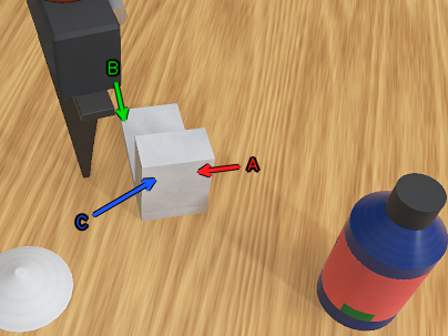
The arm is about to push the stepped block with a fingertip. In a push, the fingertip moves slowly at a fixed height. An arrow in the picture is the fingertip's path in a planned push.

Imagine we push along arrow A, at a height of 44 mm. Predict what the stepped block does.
It slides, and turns clockwise by about 10° (seen from above).

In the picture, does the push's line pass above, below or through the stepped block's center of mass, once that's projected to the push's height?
Below it

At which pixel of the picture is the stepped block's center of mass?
(167, 166)

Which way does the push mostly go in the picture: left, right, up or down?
left
